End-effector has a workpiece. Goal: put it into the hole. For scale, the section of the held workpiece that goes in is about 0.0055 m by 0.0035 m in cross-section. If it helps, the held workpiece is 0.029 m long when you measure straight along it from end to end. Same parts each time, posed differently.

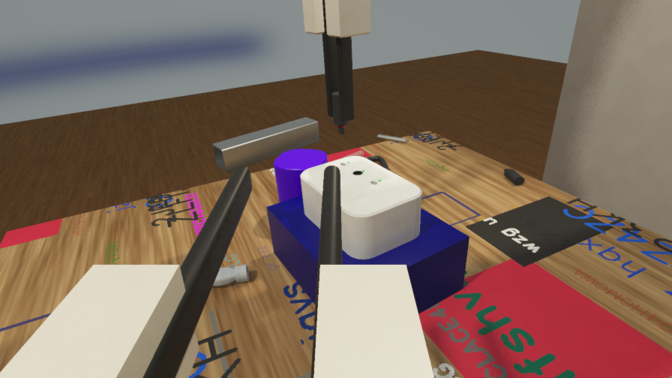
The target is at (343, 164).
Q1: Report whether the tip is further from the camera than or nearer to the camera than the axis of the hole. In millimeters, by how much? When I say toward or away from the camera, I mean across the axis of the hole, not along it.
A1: 0 mm

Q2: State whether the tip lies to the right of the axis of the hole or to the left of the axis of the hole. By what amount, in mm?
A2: 0 mm

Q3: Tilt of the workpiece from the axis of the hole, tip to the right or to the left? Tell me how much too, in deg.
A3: 0.0 degrees
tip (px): (341, 133)

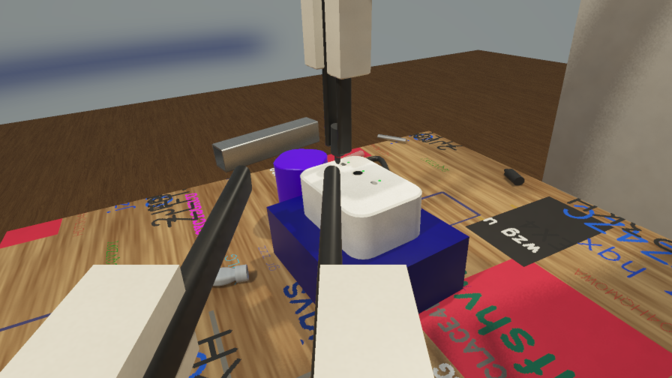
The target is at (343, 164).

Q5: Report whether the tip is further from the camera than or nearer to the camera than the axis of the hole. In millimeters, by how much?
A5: nearer, 4 mm

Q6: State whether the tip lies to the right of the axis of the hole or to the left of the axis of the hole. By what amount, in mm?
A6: left, 4 mm

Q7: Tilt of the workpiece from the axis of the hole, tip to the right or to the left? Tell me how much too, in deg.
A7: left, 3.9 degrees
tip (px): (337, 162)

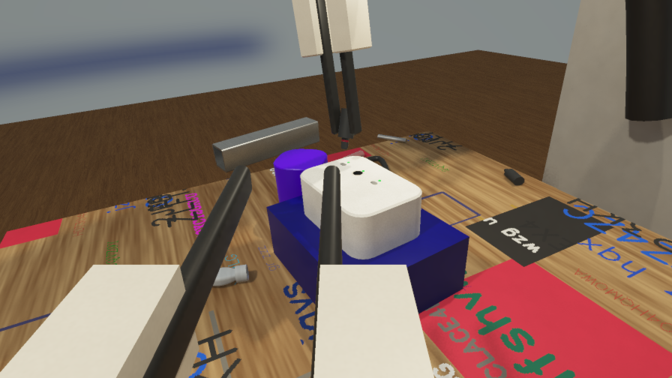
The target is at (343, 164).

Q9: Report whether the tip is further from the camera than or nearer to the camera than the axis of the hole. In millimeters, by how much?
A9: further, 1 mm

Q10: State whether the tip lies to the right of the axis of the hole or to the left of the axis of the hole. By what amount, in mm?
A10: right, 1 mm

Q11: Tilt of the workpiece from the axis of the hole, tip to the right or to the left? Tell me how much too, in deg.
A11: left, 10.0 degrees

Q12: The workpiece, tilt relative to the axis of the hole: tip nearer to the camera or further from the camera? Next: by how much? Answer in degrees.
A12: nearer, 19.0 degrees
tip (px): (344, 149)

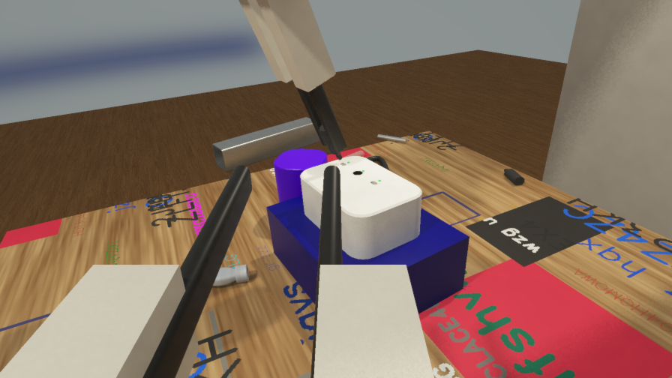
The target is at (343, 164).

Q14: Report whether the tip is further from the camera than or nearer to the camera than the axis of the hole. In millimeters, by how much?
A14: further, 2 mm

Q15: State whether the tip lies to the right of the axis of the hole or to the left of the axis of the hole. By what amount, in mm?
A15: left, 2 mm
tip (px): (339, 158)

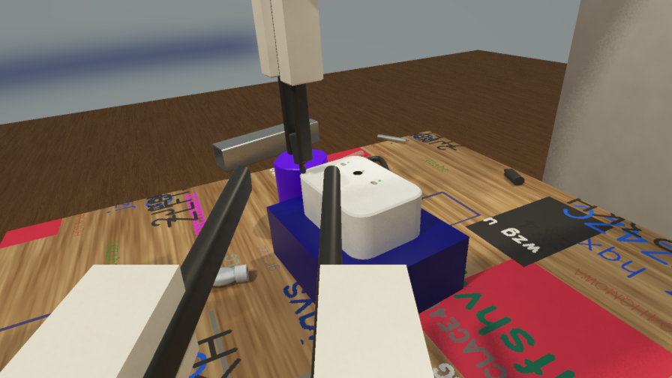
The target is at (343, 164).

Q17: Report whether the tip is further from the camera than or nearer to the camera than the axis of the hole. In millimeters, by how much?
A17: nearer, 11 mm

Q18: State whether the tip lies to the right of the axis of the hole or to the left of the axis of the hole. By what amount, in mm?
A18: left, 29 mm

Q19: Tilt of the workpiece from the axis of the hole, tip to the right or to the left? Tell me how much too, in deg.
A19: right, 4.4 degrees
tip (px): (303, 173)

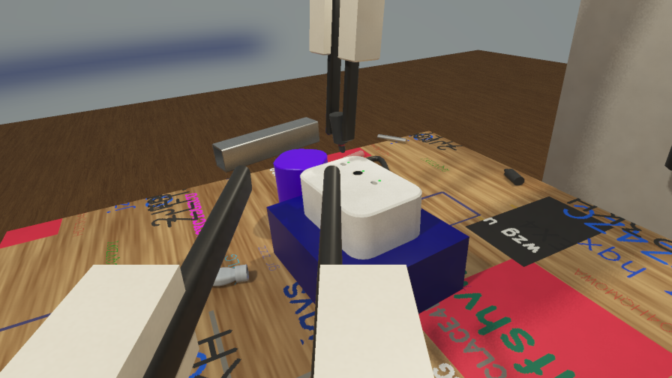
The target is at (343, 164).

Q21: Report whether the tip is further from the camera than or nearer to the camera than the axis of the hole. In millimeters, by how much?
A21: 0 mm

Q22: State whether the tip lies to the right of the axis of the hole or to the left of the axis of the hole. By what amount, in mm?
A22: 0 mm

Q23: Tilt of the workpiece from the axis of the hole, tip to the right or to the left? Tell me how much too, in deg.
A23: right, 5.6 degrees

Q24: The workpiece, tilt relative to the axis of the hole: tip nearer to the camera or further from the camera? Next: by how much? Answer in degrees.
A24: further, 0.8 degrees
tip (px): (342, 151)

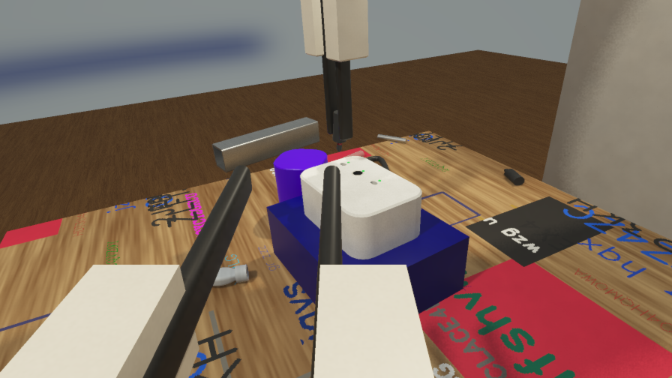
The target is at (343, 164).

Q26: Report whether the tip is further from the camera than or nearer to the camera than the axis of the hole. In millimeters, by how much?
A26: further, 3 mm

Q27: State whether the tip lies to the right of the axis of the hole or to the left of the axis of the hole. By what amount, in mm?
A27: left, 3 mm

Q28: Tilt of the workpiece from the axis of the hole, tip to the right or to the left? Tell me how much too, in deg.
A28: left, 5.3 degrees
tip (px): (339, 150)

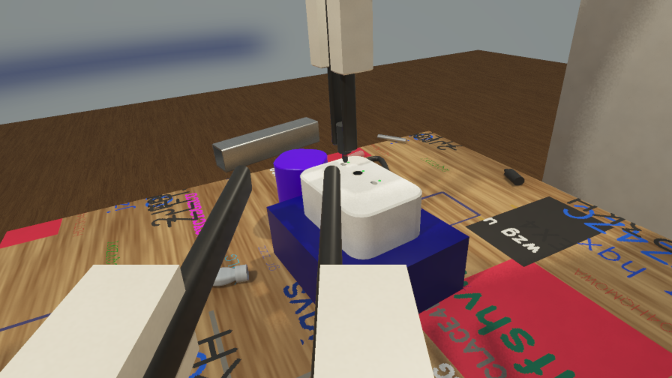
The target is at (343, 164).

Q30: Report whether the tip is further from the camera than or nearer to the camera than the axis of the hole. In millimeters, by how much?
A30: nearer, 2 mm

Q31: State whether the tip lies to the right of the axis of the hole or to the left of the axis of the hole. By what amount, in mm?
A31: right, 2 mm

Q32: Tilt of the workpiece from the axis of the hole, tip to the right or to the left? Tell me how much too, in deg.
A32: 0.0 degrees
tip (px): (345, 161)
